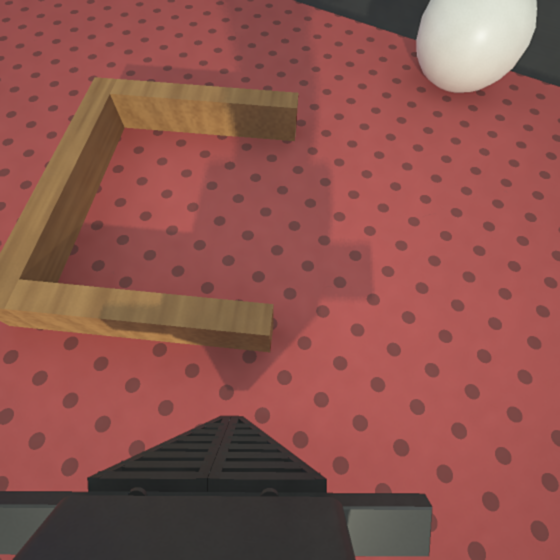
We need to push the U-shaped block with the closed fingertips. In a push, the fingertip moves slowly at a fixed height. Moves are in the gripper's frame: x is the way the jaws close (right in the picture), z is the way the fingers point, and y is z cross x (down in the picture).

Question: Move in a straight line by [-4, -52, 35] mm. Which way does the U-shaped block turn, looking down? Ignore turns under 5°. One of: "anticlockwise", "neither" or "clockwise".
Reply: anticlockwise

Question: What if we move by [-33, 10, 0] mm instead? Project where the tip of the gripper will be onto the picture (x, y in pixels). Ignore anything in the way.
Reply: [153, 443]
